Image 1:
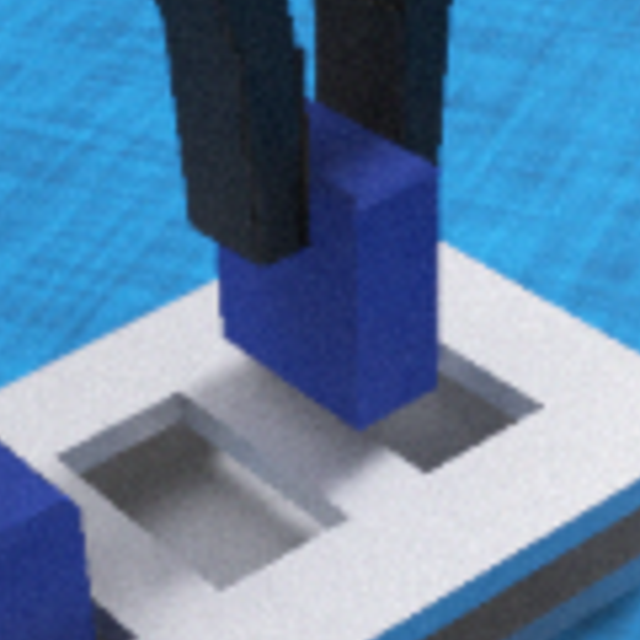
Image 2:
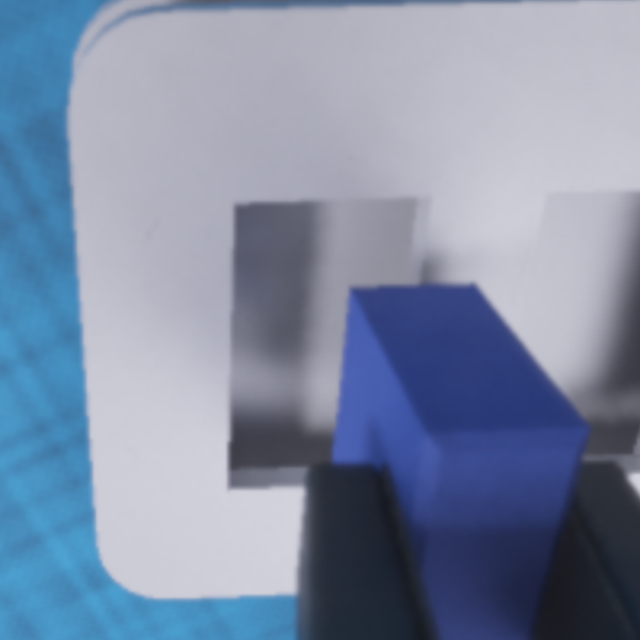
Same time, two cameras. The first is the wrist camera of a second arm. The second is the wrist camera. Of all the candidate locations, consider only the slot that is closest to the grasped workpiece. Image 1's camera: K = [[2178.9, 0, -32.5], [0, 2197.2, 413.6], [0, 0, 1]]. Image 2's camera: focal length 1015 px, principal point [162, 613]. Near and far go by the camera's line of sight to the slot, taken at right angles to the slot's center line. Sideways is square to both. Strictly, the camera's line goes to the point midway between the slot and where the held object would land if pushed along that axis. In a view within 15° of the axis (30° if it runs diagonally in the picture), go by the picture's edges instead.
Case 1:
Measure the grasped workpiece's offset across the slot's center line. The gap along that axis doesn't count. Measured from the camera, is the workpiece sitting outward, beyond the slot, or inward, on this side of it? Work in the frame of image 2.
Outward
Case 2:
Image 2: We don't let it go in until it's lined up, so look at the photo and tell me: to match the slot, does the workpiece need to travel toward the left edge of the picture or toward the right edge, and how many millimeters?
Toward the left edge, 5 mm
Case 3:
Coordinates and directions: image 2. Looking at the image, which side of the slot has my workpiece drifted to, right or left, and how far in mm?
Right, 5 mm
